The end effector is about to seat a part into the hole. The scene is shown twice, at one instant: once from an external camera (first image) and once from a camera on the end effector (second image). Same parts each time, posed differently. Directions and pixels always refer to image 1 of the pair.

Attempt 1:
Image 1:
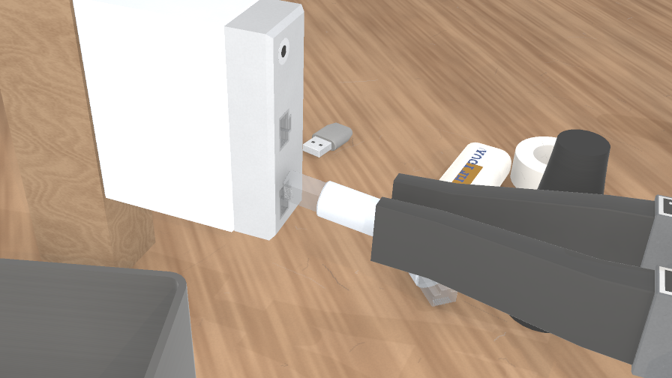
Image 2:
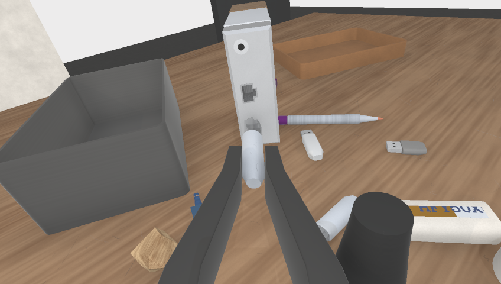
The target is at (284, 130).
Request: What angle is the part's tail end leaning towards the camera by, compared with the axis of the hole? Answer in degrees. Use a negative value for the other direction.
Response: -4
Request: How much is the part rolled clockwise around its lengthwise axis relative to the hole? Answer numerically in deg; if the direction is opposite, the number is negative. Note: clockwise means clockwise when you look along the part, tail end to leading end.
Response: -21
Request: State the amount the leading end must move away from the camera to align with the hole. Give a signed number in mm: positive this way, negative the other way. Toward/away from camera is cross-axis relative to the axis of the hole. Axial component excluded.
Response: -13

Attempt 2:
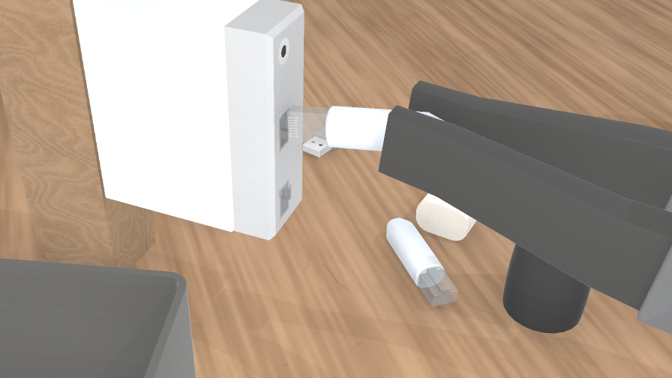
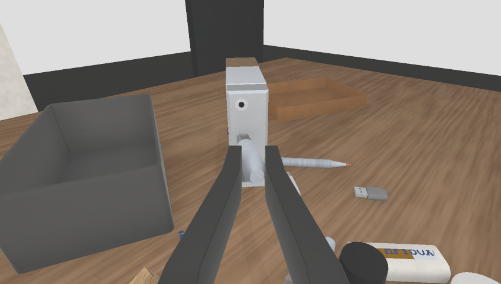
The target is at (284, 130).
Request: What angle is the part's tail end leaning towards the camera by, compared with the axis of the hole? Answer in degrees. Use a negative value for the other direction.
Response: -2
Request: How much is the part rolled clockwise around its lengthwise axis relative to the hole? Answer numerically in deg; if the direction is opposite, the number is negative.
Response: 8
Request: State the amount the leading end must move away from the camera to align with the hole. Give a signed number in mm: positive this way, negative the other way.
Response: 2

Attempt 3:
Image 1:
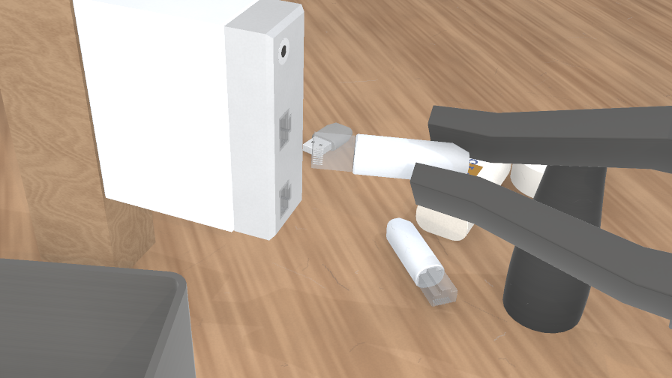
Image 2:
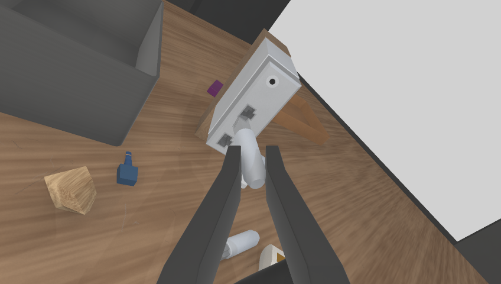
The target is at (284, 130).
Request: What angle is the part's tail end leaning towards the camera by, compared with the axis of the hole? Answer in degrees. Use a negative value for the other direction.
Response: -17
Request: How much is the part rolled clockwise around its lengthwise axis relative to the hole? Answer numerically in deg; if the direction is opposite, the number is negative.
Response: -10
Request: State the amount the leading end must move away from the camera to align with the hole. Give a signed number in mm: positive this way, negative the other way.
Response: 1

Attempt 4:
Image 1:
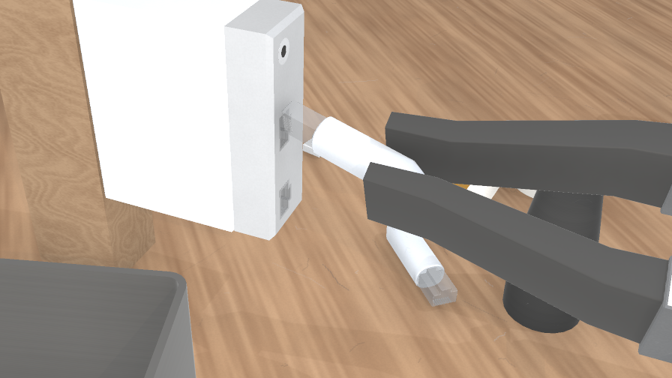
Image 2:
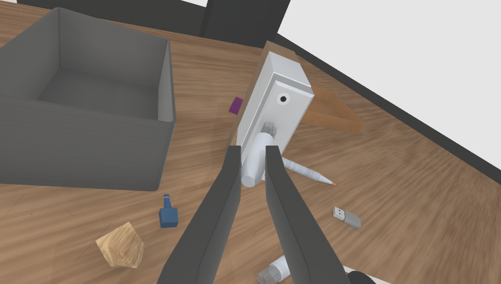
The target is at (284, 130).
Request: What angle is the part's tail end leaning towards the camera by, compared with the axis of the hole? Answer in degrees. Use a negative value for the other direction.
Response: 6
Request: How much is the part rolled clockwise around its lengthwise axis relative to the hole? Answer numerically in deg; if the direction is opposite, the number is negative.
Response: -21
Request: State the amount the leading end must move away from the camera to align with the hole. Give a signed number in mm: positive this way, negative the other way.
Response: 4
